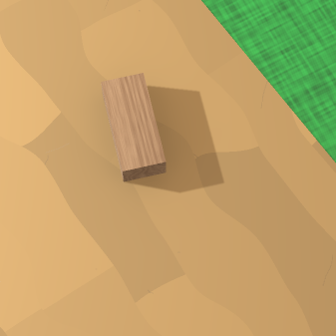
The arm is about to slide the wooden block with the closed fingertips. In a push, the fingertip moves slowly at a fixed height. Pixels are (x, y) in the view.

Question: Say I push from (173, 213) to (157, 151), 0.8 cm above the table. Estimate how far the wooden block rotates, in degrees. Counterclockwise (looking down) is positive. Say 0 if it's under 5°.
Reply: 14
